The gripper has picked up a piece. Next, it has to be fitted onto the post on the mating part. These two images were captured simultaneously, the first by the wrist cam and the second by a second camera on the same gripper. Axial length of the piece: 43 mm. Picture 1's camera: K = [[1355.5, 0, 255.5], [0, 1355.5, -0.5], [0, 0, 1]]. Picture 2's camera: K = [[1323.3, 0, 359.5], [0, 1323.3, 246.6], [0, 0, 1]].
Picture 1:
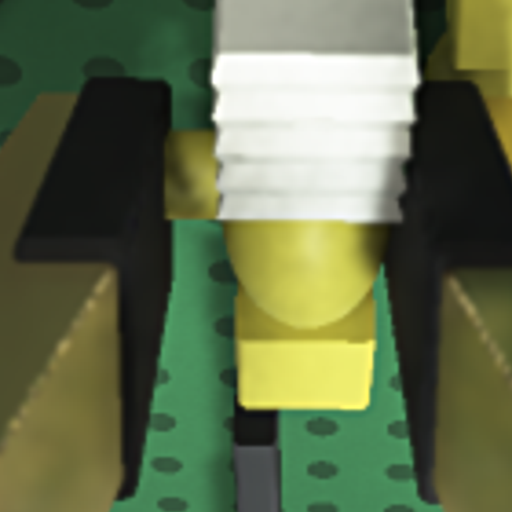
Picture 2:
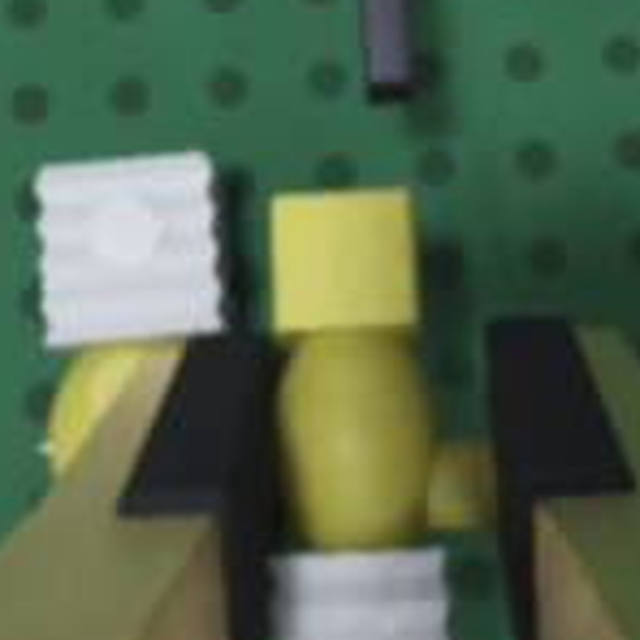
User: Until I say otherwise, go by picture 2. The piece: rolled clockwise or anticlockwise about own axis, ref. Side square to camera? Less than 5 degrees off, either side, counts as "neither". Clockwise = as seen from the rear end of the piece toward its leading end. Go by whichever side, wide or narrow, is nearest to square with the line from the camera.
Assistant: neither
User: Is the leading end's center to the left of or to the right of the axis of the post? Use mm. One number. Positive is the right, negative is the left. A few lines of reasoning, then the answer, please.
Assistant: Leading end at [346, 214], post at [389, 93]
Gap along the axis ≈ 9.6 mm
Pushed straight on, it lands at [338, 101]
Its miss has a component of 52.3 px to the left
Scale that way ≈ 12.02 px/mm
Offset = 52.3 / 12.02 = 4.4 mm
Final answer: -4.4
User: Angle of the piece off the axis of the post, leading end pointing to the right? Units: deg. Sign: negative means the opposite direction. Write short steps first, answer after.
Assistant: Leading end at [346, 214]
30 mm back along its center line: [363, 589]
If it were straight, that would be at [373, 587]
The difference has a component of 9.2 px to the left
At about 12.8 px/mm, that's 9.2 / 12.8 = 0.7 mm
Its rear end leans asin(0.7 / 30) = 1° that way, so its leading end points to the right
Final answer: 1
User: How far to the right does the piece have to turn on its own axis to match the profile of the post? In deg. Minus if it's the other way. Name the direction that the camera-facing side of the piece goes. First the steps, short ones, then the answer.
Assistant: Across its leading end, its midline runs from [280, 218] to [412, 210]
Matched to the post, that would run from [279, 217] to [412, 211]
So it's rolled about 2° to the left
Final answer: 2
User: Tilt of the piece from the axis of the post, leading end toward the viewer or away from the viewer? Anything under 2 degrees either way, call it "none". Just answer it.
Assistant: Away
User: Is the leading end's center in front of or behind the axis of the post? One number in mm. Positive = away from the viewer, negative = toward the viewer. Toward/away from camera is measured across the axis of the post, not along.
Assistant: 1.5
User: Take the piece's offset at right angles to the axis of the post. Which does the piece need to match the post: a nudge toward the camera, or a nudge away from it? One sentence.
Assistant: It needs a nudge toward the camera.
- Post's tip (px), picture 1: [255, 409]
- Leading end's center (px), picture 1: [302, 333]
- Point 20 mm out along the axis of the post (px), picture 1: [248, 272]
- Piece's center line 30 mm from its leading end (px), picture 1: [309, 108]
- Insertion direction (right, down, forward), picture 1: [0.03, 0.76, 0.65]
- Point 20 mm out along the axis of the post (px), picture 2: [408, 333]
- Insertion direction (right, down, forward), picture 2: [-0.07, -0.98, 0.16]
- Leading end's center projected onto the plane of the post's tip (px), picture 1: [303, 396]
